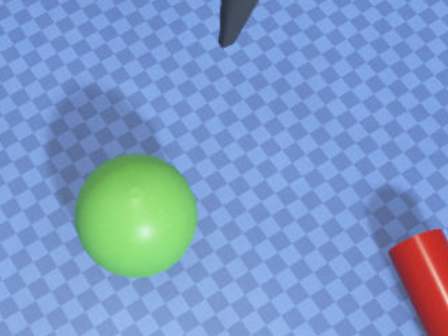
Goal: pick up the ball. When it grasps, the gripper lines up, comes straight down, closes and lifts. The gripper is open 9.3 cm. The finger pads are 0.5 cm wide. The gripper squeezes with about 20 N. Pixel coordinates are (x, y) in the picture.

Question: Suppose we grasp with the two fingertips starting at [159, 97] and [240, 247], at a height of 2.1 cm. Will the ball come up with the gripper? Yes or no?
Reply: No
